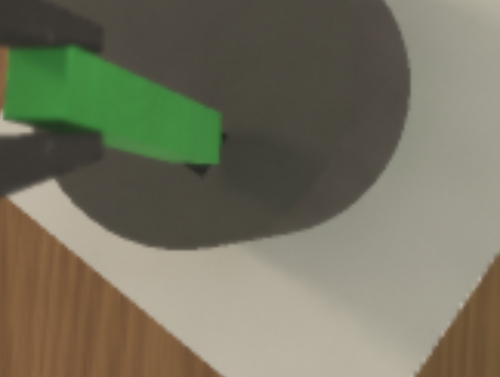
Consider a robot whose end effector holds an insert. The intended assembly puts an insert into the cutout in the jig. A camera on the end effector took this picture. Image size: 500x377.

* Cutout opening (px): [195, 143]
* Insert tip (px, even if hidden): [197, 138]
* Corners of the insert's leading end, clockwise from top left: [177, 115], [220, 116], [217, 161], [174, 160]
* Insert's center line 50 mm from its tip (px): [80, 98]
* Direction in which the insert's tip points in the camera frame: [0.42, 0.15, 0.90]
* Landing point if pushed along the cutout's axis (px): [208, 139]
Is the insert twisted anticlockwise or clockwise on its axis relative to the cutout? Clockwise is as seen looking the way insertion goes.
Anticlockwise
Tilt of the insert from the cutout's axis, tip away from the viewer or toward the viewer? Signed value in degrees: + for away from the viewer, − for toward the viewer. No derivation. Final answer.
+4
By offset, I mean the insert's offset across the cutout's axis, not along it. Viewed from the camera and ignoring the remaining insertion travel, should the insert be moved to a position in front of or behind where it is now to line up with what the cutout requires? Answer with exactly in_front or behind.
behind
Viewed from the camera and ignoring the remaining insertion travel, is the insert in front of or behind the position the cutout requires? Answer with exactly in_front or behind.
in_front
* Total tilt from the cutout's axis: 6°
